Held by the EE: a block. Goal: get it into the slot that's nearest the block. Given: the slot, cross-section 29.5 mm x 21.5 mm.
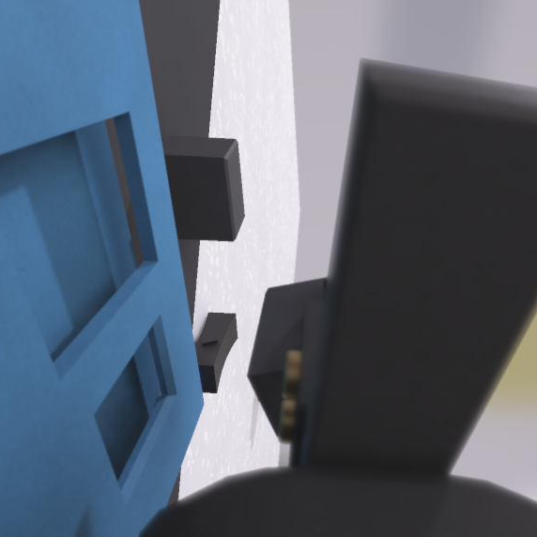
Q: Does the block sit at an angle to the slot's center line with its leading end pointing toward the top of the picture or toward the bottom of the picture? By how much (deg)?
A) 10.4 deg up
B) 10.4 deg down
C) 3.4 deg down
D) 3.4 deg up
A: B
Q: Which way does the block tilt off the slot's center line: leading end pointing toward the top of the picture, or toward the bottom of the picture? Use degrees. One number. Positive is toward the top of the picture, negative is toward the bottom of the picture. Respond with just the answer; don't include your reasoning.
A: -10.4
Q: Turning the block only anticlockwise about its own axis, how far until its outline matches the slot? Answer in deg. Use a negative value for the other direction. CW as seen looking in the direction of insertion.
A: -6.1
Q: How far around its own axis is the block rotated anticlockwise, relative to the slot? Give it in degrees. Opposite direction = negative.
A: 6.1
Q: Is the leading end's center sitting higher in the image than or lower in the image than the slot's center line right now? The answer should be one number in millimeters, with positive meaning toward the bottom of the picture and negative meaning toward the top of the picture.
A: -9.6
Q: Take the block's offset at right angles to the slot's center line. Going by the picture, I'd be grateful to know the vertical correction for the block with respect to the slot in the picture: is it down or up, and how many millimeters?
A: Down, 9.6 mm
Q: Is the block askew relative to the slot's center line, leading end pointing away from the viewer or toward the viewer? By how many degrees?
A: Away, 10.6 deg
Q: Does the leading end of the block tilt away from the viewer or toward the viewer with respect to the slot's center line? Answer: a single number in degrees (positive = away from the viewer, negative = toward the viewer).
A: 10.6
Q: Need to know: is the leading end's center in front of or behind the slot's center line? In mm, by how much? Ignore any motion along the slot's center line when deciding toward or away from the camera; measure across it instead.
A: In front, 5.7 mm
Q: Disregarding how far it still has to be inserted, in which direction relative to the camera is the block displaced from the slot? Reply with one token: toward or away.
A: toward
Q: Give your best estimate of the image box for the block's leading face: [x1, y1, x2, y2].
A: [246, 293, 287, 435]
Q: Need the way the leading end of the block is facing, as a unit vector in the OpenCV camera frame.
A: [-0.98, 0.16, 0.13]
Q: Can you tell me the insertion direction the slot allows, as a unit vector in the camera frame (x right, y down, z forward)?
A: [-1.00, -0.04, -0.03]
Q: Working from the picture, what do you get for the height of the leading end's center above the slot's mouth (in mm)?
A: 26.8 mm
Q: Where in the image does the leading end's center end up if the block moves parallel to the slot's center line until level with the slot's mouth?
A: [137, 355]
